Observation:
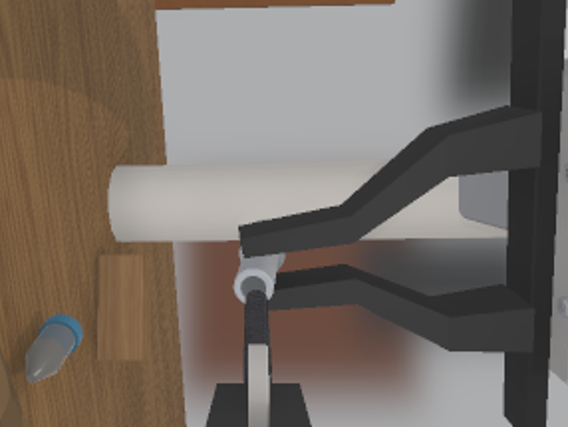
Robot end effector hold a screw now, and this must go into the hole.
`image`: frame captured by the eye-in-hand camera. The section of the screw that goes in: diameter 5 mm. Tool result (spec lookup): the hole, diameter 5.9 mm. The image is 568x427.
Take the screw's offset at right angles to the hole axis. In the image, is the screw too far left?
No

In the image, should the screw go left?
Yes

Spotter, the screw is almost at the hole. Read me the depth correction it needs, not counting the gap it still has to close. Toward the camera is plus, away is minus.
-0.8 mm

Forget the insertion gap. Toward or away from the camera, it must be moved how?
Away from the camera

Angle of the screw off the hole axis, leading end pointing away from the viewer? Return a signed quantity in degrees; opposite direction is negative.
-0.4

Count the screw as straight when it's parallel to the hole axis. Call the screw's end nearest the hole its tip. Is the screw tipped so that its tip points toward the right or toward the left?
Its tip points toward the left.

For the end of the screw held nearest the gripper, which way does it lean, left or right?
right
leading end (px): (256, 299)
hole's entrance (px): (253, 288)
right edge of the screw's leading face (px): (267, 301)
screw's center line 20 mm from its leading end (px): (257, 343)
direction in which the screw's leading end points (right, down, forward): [-0.02, -0.34, 0.94]
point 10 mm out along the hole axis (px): (248, 305)
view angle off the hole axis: 22.1°
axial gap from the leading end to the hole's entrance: 7.8 mm
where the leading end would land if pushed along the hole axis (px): (259, 286)
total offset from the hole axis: 1.5 mm
